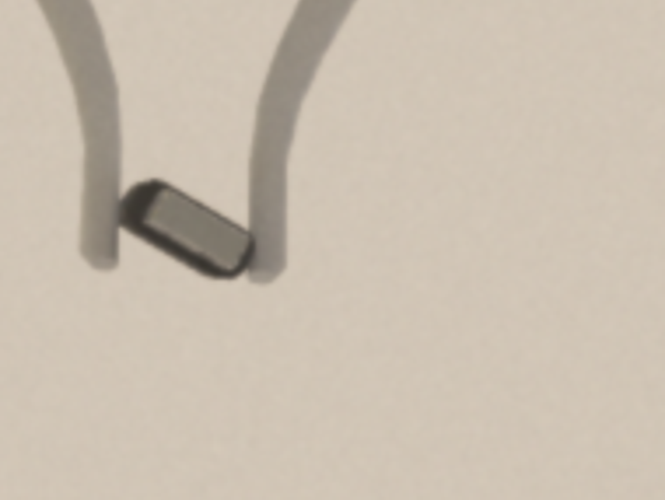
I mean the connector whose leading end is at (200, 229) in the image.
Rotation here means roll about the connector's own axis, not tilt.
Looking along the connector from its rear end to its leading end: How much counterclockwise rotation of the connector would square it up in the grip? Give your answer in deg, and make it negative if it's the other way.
-25
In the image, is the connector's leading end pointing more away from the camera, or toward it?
Toward
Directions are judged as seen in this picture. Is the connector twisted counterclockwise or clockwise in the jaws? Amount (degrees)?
Clockwise, 25°
